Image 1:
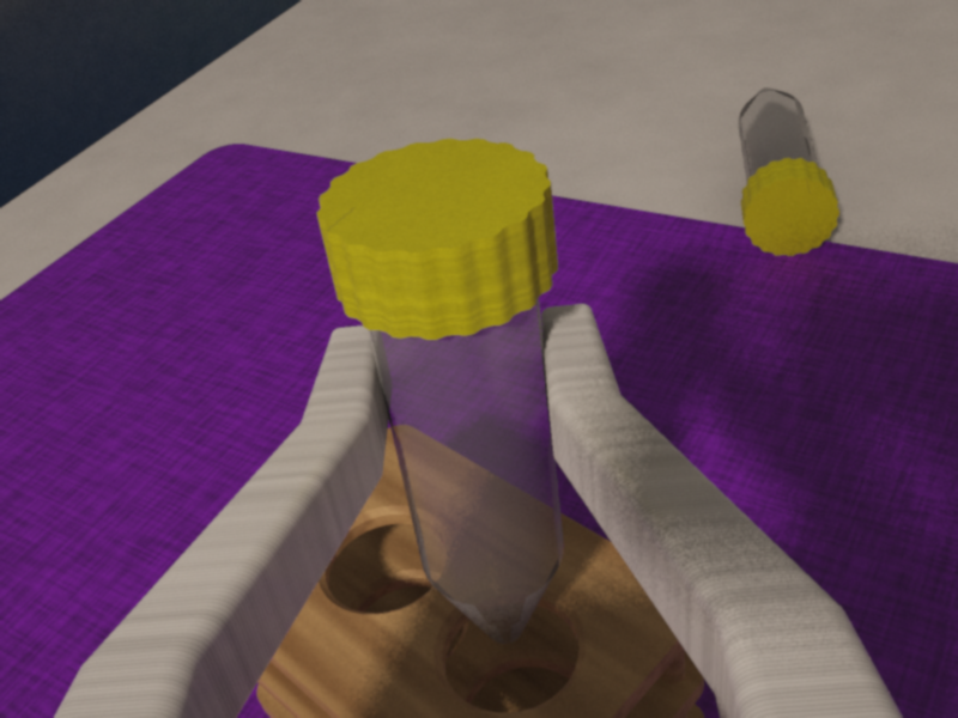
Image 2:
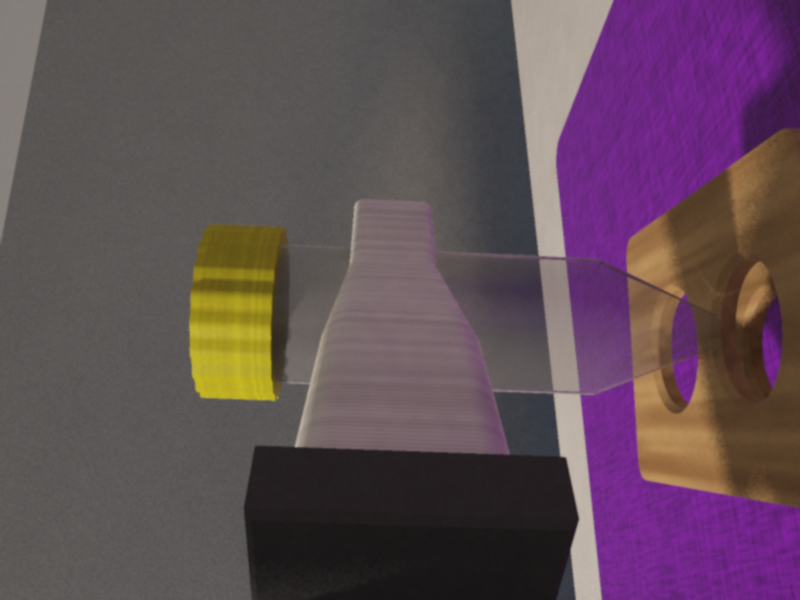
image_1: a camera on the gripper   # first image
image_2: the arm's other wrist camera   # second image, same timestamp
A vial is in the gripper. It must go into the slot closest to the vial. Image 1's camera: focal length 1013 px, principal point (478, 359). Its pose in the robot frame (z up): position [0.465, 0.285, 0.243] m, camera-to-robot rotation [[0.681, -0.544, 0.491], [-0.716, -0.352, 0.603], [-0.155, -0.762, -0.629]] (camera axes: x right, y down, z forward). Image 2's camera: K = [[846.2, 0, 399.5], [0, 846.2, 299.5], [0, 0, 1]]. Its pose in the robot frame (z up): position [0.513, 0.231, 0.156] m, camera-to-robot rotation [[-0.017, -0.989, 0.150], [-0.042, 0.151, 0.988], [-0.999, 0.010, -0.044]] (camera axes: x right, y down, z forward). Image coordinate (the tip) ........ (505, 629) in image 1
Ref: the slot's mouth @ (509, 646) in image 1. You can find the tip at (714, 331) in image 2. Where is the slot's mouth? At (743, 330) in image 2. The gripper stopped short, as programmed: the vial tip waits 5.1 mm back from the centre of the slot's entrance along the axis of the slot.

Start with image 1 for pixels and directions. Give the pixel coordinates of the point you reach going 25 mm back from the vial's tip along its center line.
(489, 529)

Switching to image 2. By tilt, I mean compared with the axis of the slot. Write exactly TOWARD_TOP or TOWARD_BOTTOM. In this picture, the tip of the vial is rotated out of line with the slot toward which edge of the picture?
TOWARD_BOTTOM

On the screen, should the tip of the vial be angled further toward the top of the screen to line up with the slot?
Yes

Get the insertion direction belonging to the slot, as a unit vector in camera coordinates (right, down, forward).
[1.00, -0.01, 0.04]

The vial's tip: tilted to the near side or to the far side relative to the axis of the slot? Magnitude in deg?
0 deg

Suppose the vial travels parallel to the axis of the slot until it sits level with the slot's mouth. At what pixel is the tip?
(743, 331)

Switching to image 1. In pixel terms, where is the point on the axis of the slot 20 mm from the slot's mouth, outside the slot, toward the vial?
(492, 574)

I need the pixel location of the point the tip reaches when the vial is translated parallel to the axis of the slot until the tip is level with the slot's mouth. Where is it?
(509, 647)

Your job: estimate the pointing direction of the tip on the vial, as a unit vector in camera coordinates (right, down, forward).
[0.12, 0.79, 0.60]

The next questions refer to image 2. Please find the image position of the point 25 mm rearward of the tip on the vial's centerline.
(567, 325)

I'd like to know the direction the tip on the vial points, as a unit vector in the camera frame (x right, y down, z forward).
[1.00, 0.04, 0.04]

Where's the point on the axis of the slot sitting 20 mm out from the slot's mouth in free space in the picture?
(626, 331)
